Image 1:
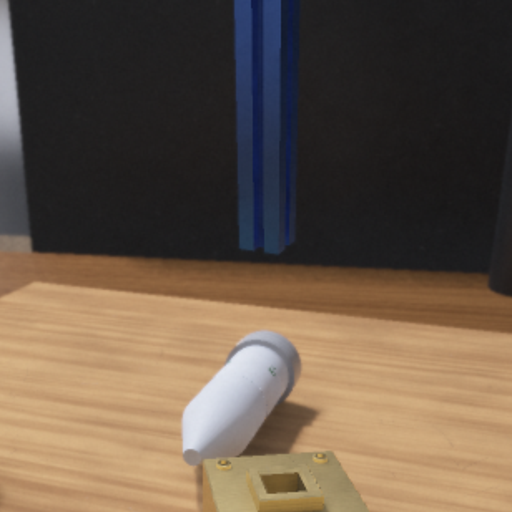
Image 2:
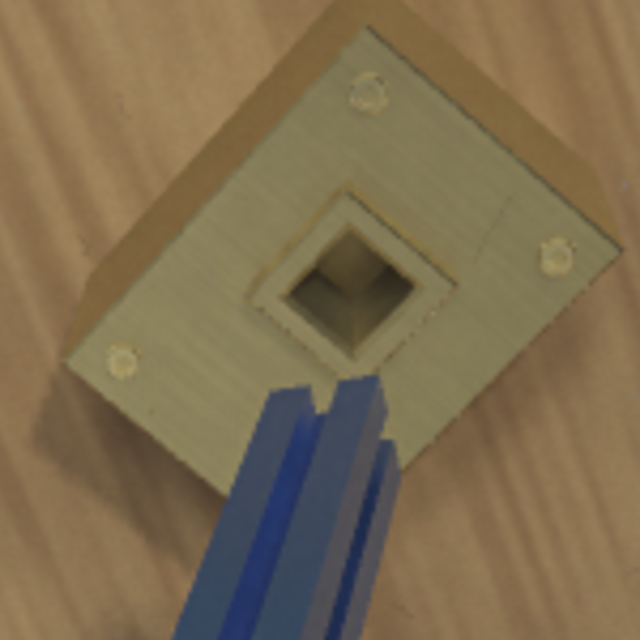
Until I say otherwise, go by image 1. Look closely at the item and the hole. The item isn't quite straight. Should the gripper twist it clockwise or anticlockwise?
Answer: anticlockwise

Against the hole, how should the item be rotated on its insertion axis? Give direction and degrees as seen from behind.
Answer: Anticlockwise 36°

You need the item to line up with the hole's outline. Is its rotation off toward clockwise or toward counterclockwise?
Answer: It's off toward clockwise.

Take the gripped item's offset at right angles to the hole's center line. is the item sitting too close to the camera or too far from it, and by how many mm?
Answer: too far from the camera, 2.5 mm

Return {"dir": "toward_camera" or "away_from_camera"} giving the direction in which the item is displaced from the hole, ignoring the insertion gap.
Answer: {"dir": "away_from_camera"}

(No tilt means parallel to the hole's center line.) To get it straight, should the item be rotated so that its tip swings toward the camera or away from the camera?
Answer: Toward the camera

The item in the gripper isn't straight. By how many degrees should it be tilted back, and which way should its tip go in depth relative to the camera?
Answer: 8°, tip toward the camera

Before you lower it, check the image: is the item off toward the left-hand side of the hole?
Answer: Yes

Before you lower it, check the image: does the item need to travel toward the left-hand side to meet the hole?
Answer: No

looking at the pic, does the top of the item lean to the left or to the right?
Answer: left
